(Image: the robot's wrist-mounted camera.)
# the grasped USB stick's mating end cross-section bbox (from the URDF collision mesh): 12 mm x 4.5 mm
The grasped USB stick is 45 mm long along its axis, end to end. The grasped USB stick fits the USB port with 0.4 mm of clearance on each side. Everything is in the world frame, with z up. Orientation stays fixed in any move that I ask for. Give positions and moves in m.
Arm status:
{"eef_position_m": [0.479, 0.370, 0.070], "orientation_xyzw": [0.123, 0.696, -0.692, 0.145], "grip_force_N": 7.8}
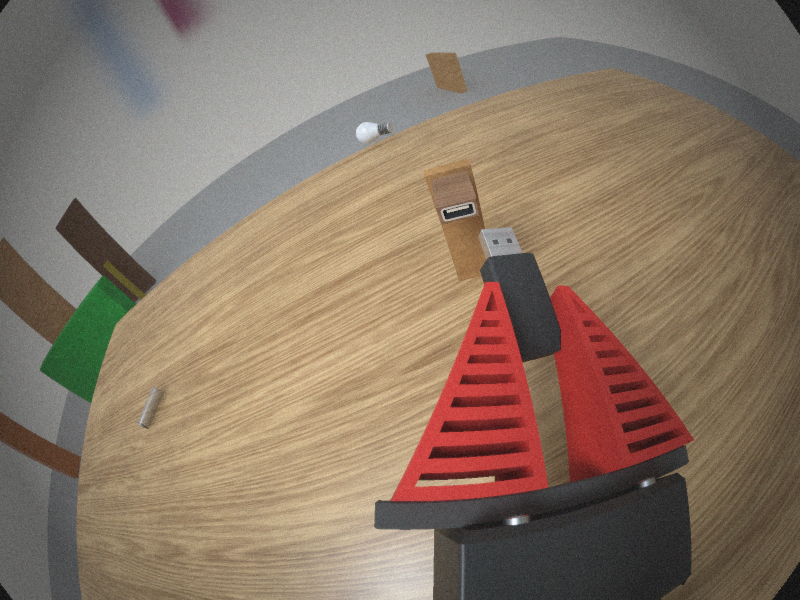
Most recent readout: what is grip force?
7.8 N

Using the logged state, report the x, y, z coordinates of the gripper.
[0.479, 0.370, 0.070]
